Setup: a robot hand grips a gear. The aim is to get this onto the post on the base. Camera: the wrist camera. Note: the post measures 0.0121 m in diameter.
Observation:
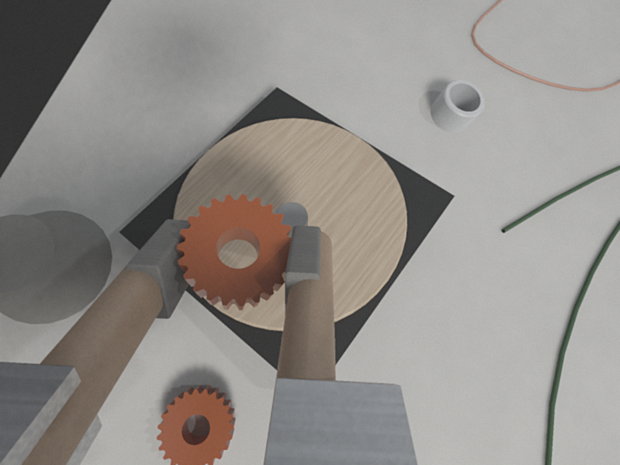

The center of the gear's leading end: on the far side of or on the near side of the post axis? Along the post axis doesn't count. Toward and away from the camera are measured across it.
Near side
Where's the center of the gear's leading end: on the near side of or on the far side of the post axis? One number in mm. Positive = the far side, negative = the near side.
-11
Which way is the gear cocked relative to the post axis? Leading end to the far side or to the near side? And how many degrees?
8 degrees to the far side
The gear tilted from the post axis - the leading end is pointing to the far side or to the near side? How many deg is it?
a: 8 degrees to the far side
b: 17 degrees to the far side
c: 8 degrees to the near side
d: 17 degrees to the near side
a
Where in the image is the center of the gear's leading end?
x=238, y=257
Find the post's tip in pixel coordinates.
x=291, y=216
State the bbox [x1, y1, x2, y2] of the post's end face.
[275, 201, 307, 231]
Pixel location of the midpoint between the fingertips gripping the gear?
x=244, y=246
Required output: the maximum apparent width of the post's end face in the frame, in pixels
33
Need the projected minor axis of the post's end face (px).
30
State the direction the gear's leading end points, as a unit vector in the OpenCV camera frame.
[-0.20, 0.30, 0.93]
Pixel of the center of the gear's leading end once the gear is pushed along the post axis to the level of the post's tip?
x=240, y=261
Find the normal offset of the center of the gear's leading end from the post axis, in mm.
24
